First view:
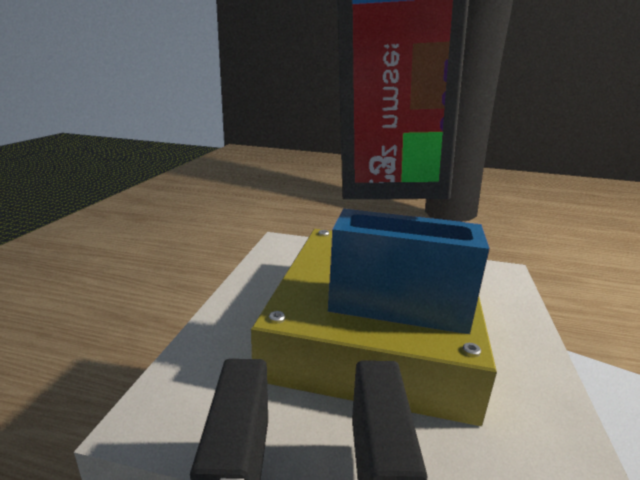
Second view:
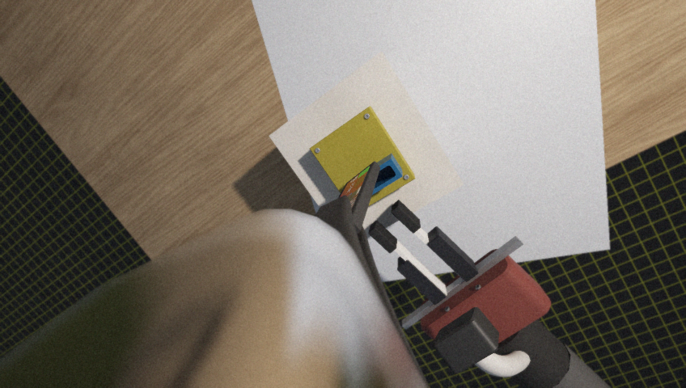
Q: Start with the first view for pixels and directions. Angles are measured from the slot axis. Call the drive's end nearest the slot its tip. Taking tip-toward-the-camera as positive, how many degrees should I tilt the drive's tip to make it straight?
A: 2.6 degrees
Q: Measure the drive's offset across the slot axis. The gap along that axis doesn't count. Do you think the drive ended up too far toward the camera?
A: No
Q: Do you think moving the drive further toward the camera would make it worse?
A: No
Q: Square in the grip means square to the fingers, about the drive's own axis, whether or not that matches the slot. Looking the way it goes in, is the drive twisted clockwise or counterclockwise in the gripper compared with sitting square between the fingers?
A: It's twisted counterclockwise in the gripper.
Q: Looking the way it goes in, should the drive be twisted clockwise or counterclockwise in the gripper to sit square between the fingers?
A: It should be twisted clockwise in the gripper.
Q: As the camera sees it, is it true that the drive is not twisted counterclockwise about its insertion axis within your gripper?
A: No
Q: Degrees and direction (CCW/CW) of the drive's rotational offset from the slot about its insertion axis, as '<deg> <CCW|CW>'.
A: 6.3 CCW
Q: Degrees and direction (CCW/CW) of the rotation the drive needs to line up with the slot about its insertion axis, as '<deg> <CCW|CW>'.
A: 6.3 CW
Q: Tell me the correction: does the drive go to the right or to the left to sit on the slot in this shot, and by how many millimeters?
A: To the right, 4.9 millimeters
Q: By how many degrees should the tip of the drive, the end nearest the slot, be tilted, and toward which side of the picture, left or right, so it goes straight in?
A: 4.6° to the left
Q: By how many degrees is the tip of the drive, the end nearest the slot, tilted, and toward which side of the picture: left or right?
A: 4.6° to the right
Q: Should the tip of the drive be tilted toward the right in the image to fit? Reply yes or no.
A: no
